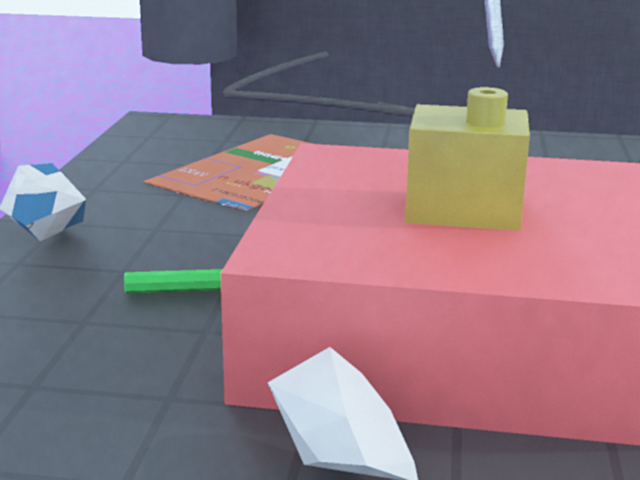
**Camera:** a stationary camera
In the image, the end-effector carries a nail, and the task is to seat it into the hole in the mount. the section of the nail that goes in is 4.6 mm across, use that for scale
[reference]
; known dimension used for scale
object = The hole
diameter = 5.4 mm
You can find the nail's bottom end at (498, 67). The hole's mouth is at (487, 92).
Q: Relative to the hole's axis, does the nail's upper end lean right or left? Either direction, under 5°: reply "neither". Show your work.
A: Tip at (498, 67)
10 mm back along its center line: (495, 35)
If it were straight, that would be at (500, 35)
The difference has a component of 5.4 px left
At about 3.2 px/mm, that's 5.4 / 3.2 = 1.7 mm
Its upper end leans asin(1.7 / 10) = 10° that way, so its tip points right
So: Left
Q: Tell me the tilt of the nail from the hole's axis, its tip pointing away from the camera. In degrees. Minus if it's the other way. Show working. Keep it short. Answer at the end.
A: If it were straight, the nail would be seen about 77° from end-on
It's seen about 91° from end-on
Its upper end leans 91 - 77 = 14° away from the camera, so its tip points toward the camera
So: -14
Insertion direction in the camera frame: [-0.01, 0.92, 0.39]
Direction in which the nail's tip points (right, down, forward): [0.12, 0.98, 0.14]
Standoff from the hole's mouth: 8.0 mm
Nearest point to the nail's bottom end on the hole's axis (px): (489, 67)
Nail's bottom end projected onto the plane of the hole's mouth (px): (496, 91)
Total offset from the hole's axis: 2.9 mm
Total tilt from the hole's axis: 16°
